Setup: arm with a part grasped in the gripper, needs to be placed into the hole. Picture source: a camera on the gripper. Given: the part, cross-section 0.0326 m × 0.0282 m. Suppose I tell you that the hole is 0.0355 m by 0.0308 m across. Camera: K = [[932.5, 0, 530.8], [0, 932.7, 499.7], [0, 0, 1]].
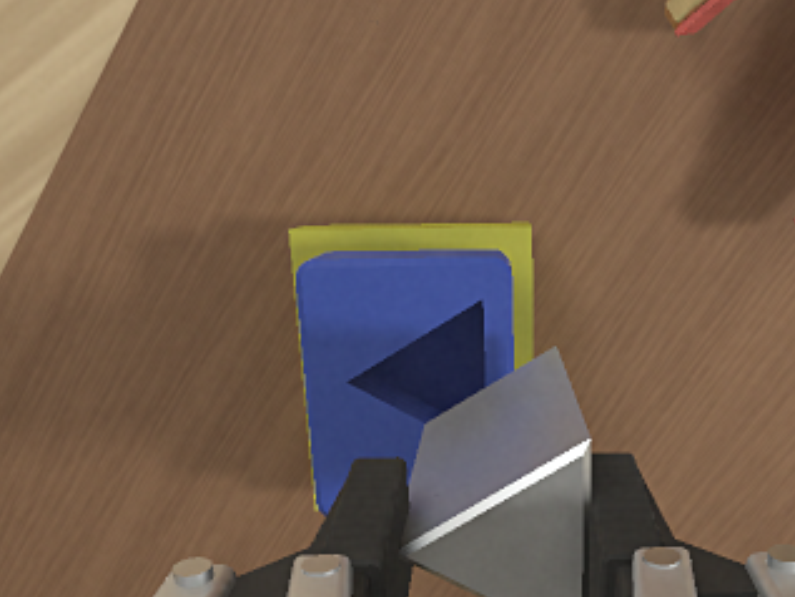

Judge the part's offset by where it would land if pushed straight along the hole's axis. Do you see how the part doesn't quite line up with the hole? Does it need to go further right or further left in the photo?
It needs to go further left.
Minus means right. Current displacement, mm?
-16 mm
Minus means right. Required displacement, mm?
16 mm
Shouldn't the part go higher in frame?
Yes
